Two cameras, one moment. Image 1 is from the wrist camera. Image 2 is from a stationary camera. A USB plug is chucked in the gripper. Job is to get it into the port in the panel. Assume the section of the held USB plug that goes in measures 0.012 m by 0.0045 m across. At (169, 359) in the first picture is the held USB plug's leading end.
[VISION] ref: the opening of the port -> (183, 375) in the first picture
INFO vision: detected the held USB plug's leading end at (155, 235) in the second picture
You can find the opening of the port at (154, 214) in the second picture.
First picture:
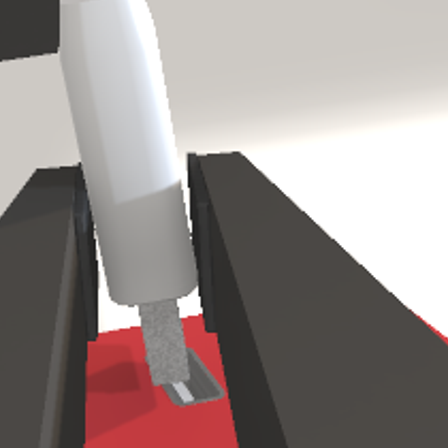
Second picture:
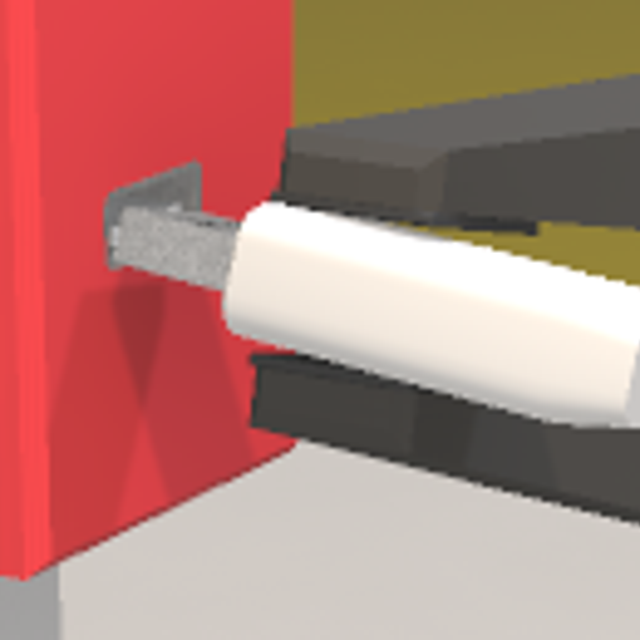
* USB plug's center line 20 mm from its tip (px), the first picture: (141, 212)
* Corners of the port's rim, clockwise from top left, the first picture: (148, 356), (186, 348), (221, 395), (179, 404)
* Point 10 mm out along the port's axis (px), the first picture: (178, 301)
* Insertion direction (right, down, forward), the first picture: [0.11, 0.93, 0.35]
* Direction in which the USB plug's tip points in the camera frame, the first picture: [0.21, 0.91, 0.36]
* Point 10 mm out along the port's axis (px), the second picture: (258, 230)
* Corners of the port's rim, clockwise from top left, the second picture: (108, 200), (197, 167), (198, 229), (109, 264)
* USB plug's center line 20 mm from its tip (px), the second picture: (368, 293)
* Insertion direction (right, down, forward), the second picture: [-0.86, -0.14, 0.49]
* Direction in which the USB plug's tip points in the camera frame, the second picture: [-0.86, -0.24, 0.46]
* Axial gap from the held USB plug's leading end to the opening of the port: 1.4 mm
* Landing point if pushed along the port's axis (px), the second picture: (140, 233)
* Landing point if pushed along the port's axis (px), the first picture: (169, 369)

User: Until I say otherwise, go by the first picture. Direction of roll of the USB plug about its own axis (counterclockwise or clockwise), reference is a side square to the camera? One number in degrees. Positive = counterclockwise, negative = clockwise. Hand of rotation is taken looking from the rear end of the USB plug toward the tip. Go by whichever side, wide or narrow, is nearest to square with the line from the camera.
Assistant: -2

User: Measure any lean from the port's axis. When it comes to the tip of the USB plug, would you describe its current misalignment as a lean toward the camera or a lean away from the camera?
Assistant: Away

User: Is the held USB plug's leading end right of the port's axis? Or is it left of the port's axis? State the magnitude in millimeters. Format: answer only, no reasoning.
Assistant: 1.6 mm left

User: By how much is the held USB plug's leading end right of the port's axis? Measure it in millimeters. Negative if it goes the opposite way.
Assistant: -1.6

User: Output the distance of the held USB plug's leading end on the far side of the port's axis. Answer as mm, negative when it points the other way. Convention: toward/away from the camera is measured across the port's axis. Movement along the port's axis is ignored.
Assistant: +1.6

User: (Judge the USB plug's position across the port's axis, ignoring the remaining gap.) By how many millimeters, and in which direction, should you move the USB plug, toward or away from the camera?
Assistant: 1.6 mm toward the camera

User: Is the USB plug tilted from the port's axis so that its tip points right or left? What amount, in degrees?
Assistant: 6 deg right

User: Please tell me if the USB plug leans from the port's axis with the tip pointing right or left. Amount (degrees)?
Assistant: 6 deg right

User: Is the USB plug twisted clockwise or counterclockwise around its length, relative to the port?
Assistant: Clockwise

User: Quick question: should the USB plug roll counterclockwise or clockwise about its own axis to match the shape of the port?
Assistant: Counterclockwise
